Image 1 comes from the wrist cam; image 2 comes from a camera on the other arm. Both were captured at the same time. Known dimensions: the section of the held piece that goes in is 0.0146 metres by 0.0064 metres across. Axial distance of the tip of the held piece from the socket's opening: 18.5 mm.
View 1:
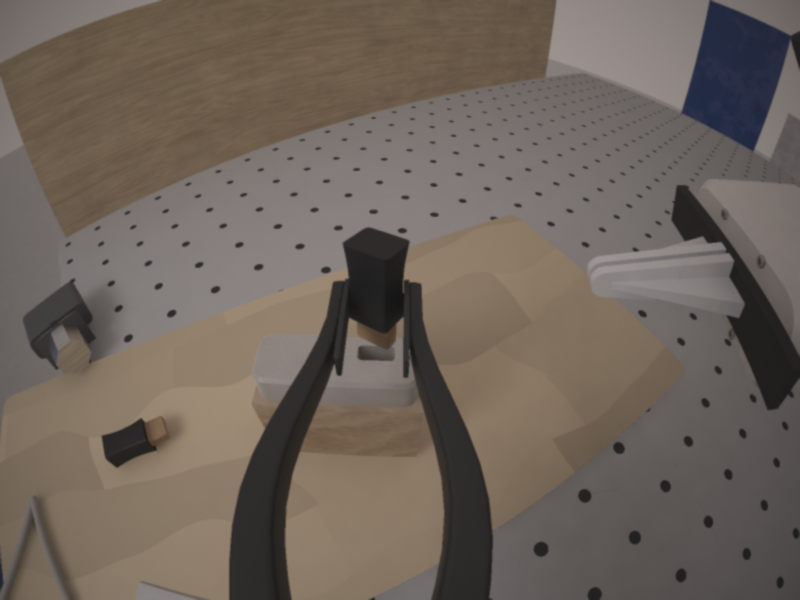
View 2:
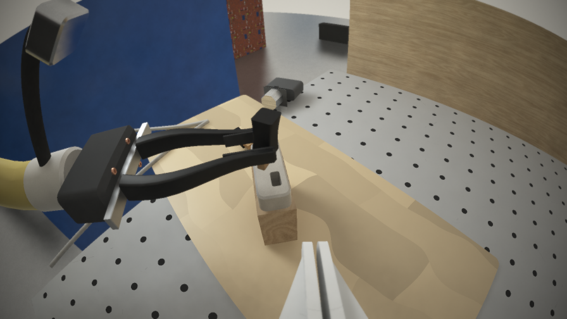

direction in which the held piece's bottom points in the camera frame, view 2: [-0.08, 0.75, 0.66]

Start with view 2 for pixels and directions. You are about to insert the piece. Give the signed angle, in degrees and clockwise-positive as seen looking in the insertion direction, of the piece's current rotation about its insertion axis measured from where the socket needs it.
+32°

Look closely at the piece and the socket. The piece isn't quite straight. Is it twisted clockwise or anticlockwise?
clockwise

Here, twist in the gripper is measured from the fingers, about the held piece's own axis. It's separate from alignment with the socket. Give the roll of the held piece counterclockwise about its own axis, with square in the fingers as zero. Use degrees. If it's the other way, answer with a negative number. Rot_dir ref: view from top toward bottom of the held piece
-32
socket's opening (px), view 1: [376, 353]
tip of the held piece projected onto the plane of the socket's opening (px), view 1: [377, 366]

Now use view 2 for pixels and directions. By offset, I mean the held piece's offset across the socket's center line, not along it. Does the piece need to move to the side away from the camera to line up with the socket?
Yes

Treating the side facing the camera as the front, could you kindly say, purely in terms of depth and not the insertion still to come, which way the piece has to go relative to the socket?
Toward the back
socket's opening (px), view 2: [275, 178]
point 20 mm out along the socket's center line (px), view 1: [375, 322]
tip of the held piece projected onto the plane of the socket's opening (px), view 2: [267, 180]
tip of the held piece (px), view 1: [376, 338]

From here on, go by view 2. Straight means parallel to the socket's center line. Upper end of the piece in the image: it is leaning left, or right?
right

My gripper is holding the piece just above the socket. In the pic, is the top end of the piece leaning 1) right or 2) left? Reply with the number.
1
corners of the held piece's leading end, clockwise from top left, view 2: [264, 157], [272, 159], [264, 170], [256, 168]
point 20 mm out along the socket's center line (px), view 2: [273, 160]
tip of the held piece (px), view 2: [264, 163]

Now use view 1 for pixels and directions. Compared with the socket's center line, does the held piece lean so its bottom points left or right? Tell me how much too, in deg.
1° left
